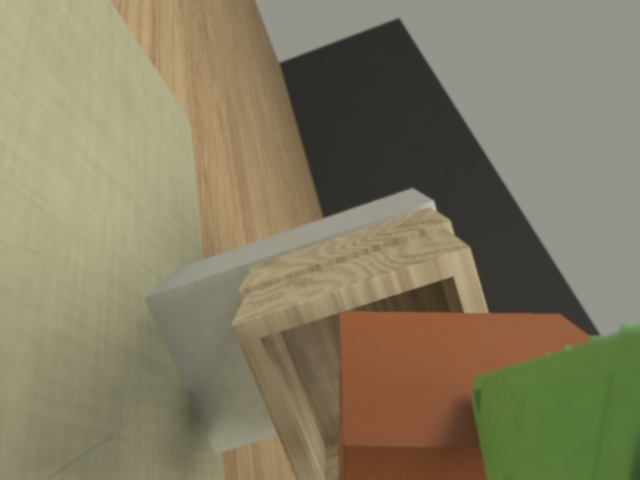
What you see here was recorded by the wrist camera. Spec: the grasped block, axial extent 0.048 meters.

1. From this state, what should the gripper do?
Twist the grasped block 19° anticlockwise, as seen from its tail end. Move the grasped block 12.9 mm to the left. Then push it straight in.
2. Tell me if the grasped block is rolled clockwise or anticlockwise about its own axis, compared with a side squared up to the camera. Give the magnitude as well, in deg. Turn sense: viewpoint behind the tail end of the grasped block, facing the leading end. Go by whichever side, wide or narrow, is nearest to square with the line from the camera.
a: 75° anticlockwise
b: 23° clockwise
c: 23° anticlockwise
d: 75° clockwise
b
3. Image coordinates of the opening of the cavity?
[385, 394]
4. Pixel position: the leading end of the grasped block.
[442, 410]
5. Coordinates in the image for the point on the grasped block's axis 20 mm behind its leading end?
[465, 467]
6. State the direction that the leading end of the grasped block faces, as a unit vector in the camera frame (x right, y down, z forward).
[0.03, -0.21, 0.98]
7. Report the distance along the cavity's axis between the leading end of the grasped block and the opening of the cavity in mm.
13.6 mm
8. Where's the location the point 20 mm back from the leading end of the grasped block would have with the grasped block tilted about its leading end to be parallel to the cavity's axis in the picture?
[467, 468]
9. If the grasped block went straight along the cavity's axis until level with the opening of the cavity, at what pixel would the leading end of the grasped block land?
[430, 380]
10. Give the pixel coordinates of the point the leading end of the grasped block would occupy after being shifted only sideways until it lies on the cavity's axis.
[392, 424]
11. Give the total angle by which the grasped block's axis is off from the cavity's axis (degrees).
1°
